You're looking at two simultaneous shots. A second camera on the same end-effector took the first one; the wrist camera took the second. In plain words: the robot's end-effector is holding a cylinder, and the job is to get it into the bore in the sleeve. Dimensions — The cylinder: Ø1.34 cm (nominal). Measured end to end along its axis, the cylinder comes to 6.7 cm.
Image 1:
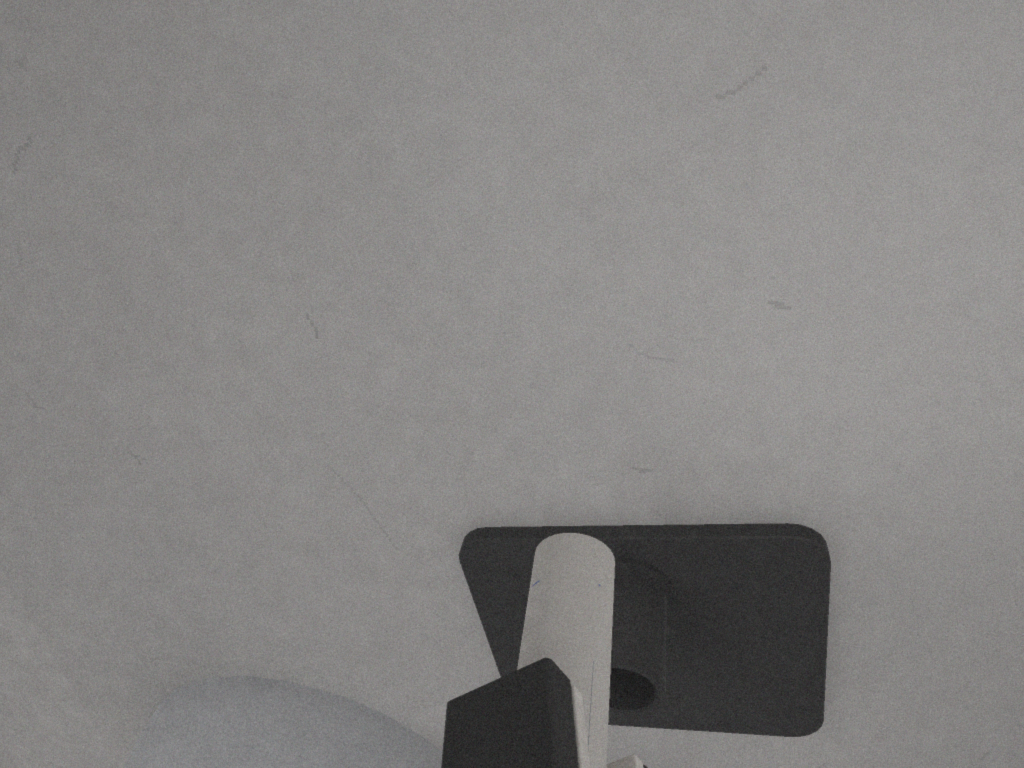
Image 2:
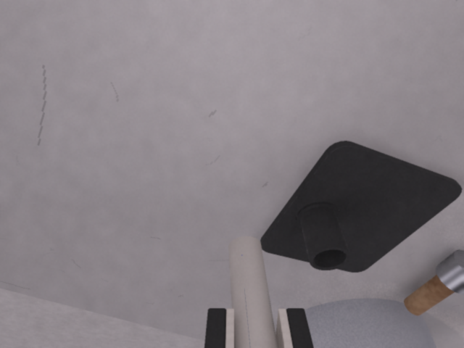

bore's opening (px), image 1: (619, 691)
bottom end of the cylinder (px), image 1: (574, 559)
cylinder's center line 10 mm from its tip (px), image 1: (569, 611)
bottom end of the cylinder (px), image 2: (244, 246)
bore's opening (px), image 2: (329, 259)
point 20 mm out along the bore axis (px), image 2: (343, 305)
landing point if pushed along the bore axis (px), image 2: (244, 242)
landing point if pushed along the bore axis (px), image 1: (575, 551)
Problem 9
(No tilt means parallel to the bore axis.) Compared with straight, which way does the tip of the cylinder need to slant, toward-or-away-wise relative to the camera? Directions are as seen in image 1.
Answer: Away from the camera
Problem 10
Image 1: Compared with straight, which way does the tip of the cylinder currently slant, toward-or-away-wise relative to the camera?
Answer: Toward the camera
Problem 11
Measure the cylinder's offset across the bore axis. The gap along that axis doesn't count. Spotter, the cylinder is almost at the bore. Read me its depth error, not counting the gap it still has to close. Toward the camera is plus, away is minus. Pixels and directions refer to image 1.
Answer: +38.4 mm
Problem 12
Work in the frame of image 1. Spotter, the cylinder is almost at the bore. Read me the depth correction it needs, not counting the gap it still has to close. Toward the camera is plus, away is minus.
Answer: -38.4 mm
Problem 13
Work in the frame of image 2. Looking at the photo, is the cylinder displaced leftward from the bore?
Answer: Yes
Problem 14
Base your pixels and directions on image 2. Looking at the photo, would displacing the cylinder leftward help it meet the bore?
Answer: No
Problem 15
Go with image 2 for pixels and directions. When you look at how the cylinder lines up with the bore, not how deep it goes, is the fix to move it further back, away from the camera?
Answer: Yes
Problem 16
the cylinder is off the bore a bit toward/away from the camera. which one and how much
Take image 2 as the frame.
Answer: toward, 20.1 mm
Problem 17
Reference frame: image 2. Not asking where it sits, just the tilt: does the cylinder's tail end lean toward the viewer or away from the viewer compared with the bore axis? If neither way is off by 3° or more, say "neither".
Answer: neither
